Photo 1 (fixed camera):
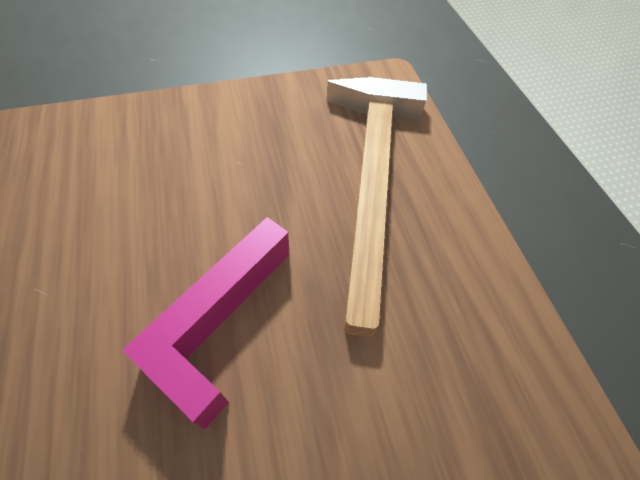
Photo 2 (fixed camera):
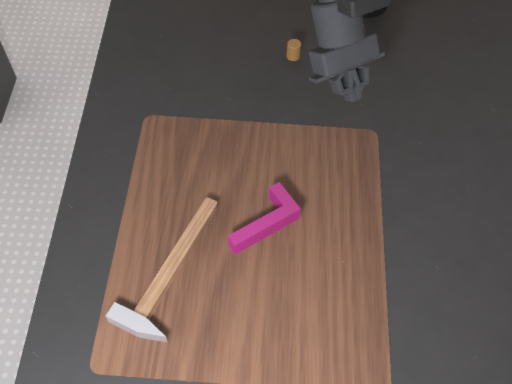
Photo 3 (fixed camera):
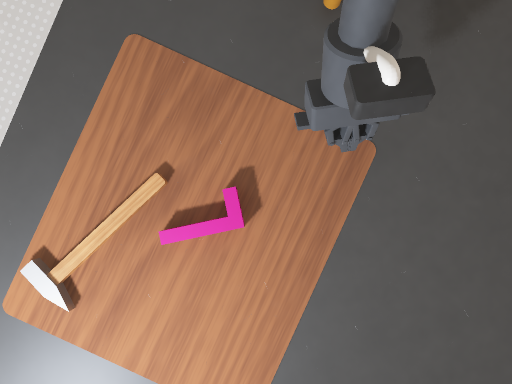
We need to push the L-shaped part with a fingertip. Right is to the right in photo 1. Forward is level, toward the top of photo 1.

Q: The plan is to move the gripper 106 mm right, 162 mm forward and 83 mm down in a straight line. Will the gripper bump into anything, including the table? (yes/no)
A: no
